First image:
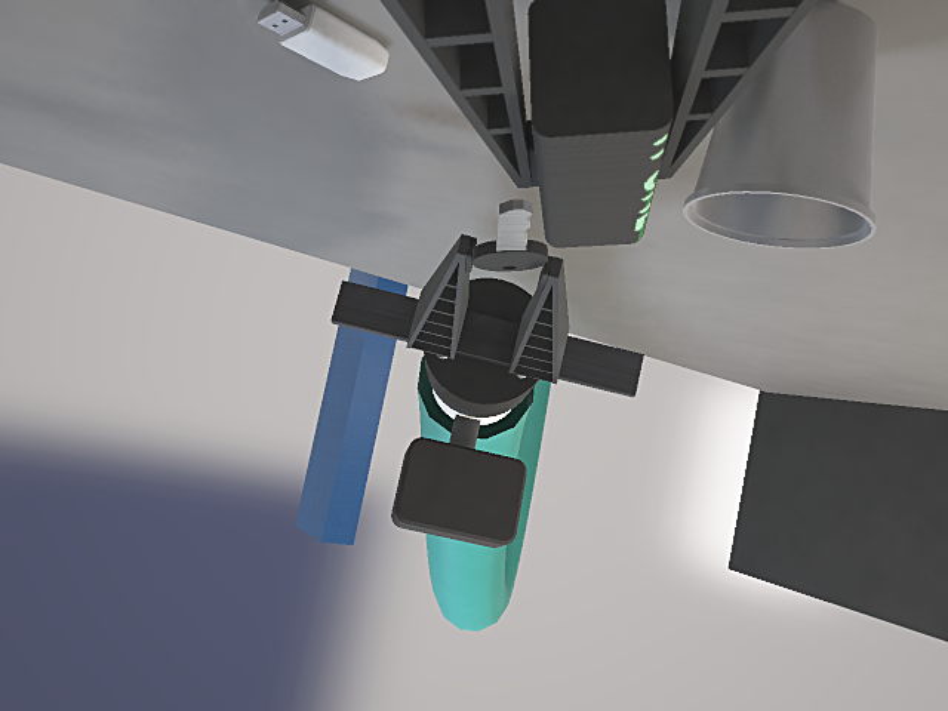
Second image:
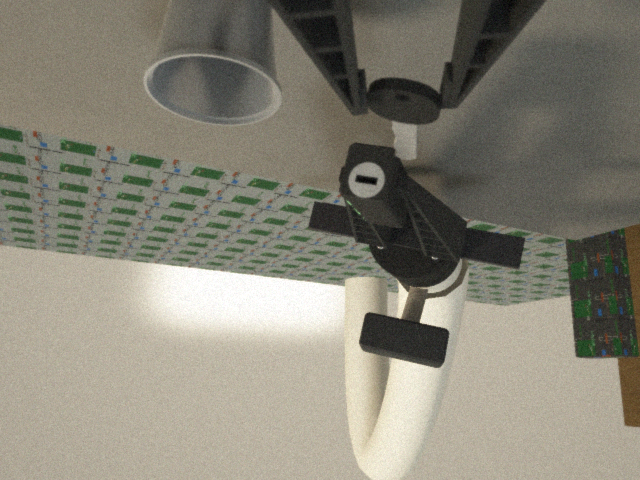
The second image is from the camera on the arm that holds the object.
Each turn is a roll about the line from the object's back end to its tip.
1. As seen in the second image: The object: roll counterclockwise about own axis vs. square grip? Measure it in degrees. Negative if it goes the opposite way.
-15.3

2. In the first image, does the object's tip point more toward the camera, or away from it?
Toward
